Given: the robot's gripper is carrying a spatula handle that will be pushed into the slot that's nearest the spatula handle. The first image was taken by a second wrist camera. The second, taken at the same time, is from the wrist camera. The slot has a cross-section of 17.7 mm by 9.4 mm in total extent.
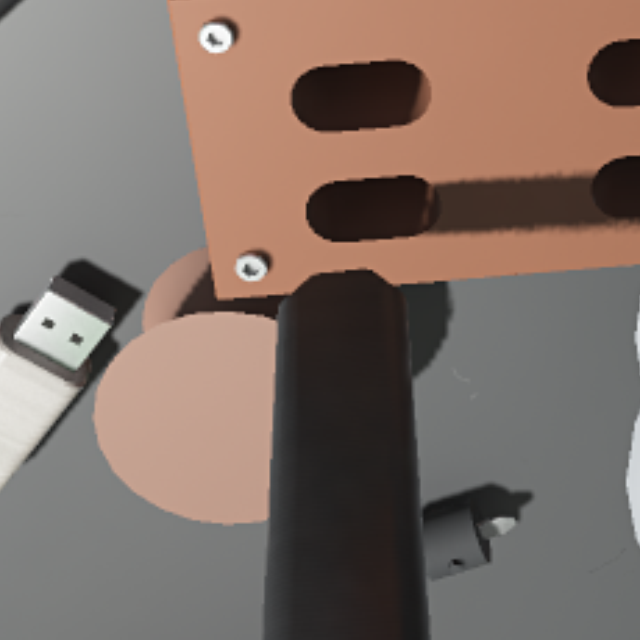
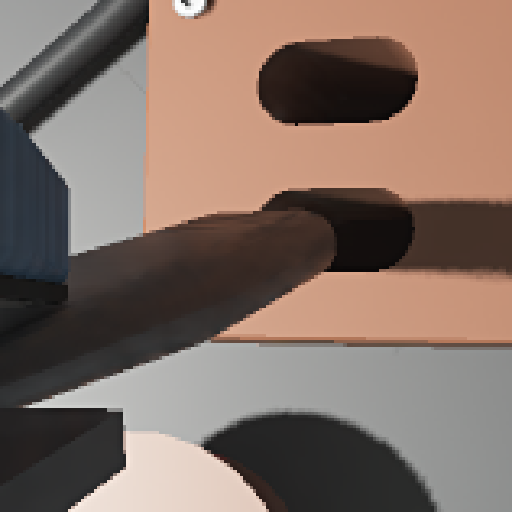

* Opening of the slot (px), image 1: [373, 209]
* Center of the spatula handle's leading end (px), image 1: [342, 283]
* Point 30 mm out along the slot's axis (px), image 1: [373, 365]
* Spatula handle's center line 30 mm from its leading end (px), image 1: [344, 508]
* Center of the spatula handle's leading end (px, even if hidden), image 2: [269, 242]
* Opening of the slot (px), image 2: [332, 230]
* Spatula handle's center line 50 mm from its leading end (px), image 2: [108, 309]
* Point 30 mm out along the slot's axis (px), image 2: [265, 200]
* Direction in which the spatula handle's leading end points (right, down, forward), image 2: [0.39, -0.18, 0.90]
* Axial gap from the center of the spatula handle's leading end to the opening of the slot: 12 mm
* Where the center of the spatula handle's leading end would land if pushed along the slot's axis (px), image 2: [295, 251]
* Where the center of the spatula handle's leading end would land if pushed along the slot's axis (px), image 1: [344, 227]
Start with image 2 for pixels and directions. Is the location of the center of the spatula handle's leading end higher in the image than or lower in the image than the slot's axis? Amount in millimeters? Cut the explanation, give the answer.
Lower, 2 mm
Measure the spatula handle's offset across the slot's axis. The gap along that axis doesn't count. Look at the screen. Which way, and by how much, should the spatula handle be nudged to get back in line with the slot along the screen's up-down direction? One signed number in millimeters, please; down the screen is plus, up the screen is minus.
-2 mm
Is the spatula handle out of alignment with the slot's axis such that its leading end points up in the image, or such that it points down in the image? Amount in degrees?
Up, 10 deg
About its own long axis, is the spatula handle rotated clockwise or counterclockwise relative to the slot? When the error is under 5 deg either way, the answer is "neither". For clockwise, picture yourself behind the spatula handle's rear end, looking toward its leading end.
neither
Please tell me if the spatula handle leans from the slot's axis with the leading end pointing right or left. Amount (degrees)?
0 deg
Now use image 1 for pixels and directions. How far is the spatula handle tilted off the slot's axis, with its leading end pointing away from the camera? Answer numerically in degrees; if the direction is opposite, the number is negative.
-10
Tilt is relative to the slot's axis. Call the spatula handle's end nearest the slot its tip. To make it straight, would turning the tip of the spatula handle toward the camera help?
No
